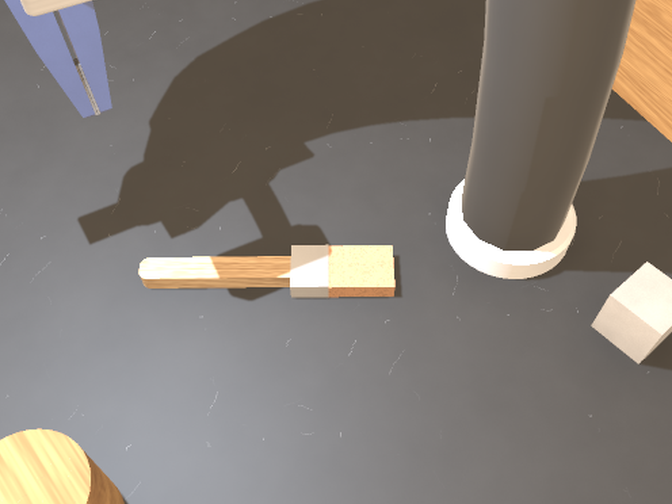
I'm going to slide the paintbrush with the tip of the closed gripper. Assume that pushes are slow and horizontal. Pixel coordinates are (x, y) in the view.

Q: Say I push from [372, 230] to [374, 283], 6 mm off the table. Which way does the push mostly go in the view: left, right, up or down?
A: down

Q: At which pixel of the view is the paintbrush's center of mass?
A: [285, 271]

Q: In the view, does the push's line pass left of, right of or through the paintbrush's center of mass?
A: Right of it

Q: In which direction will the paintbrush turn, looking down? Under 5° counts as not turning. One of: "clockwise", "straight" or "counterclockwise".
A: clockwise
